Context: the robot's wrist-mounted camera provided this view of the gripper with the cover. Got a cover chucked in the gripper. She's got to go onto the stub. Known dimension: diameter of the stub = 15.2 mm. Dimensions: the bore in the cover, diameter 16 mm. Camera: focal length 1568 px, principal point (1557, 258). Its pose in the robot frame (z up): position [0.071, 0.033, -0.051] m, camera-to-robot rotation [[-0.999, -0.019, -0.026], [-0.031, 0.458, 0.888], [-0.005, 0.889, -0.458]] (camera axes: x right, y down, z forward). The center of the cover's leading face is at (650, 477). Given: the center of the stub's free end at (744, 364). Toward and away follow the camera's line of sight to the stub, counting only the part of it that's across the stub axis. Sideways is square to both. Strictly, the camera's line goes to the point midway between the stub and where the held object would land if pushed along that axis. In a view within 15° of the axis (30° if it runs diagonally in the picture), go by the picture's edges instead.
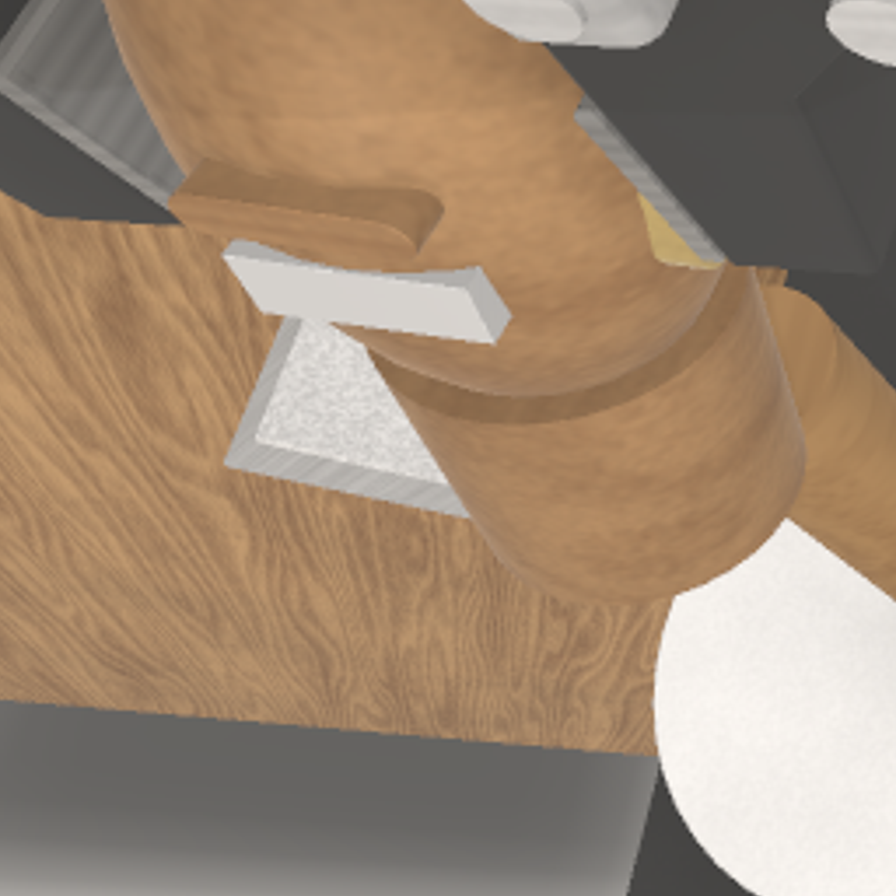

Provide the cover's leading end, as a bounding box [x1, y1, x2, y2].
[482, 361, 806, 607]
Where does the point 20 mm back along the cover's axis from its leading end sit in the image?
(581, 325)
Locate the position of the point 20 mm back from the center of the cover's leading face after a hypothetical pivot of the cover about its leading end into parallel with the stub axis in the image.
(508, 379)
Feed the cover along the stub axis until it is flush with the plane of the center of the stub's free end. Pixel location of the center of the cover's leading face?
(681, 498)
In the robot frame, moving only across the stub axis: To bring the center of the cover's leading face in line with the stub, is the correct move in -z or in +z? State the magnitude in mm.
12.1 mm -z
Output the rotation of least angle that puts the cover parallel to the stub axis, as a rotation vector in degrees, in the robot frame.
[-13, 0, 9]
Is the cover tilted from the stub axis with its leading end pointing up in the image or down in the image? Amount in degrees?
16° down
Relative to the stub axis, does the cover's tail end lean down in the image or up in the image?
Up
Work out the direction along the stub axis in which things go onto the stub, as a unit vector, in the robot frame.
[0.00, 1.00, 0.00]
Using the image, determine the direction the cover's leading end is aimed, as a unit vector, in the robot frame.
[0.16, 0.96, 0.22]
